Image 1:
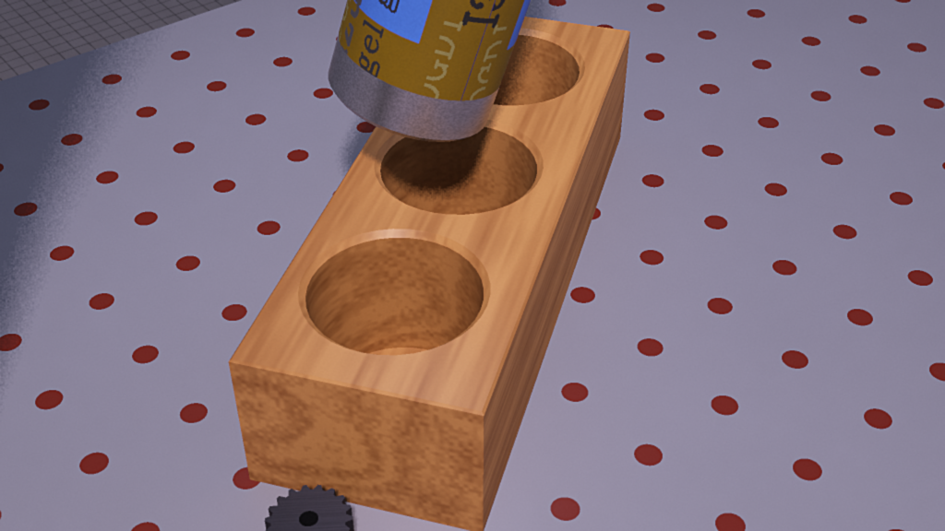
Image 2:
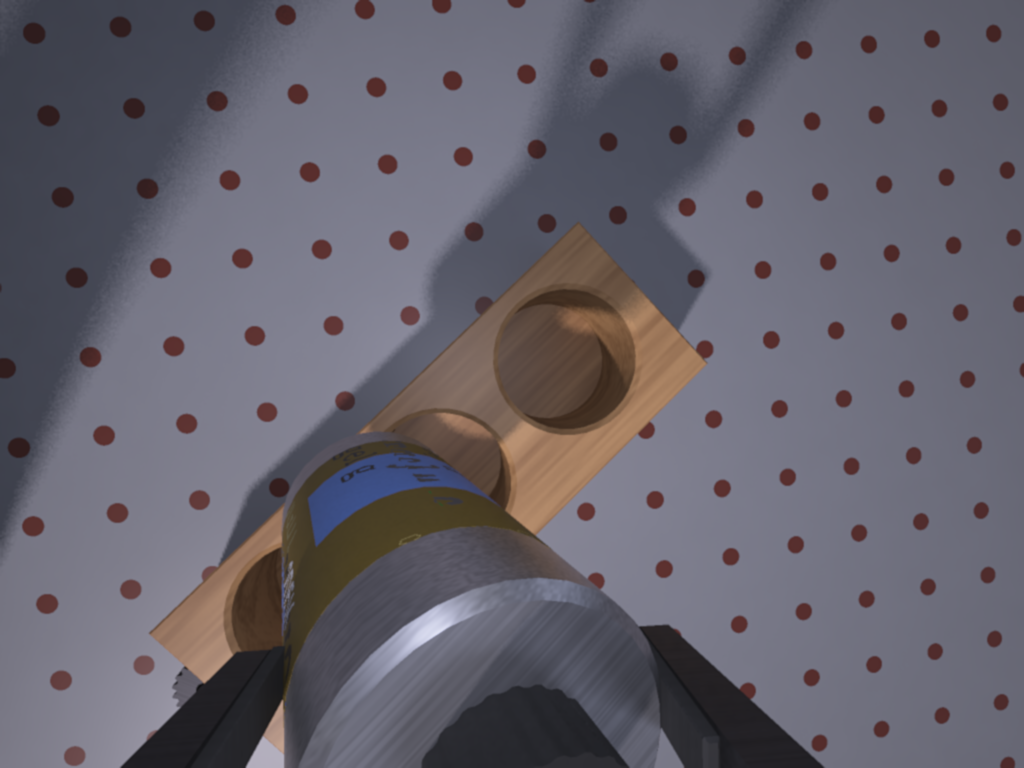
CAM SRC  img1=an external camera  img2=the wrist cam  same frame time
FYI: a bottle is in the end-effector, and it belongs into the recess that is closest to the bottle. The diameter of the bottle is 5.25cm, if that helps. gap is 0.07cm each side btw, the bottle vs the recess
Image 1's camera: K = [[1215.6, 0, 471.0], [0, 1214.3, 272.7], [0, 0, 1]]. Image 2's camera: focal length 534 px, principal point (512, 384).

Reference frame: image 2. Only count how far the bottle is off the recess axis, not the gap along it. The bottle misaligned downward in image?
Yes
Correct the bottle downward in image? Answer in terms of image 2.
No
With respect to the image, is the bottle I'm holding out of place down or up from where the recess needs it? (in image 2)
down
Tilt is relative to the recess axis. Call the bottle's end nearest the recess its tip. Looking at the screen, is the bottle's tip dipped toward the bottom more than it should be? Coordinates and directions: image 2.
No
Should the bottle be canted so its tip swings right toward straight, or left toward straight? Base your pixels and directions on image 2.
Right
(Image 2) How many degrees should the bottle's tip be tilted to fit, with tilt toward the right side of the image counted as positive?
17.5°
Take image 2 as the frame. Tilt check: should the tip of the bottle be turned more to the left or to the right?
right
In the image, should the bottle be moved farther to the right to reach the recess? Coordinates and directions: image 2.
Yes
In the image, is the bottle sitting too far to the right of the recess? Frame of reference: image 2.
No
